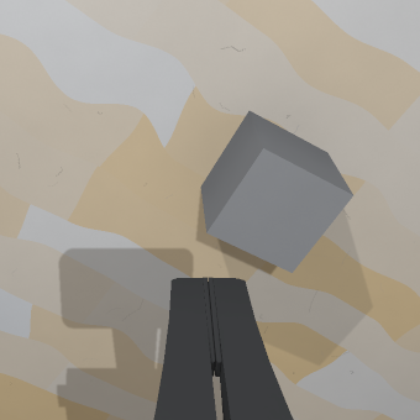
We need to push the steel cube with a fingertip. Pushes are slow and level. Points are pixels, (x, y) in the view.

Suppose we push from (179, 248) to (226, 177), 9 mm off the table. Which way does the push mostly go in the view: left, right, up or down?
up

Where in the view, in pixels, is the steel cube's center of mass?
(270, 190)

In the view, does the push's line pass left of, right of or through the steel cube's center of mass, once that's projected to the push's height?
Left of it

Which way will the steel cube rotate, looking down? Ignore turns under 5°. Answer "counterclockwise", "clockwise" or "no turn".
clockwise
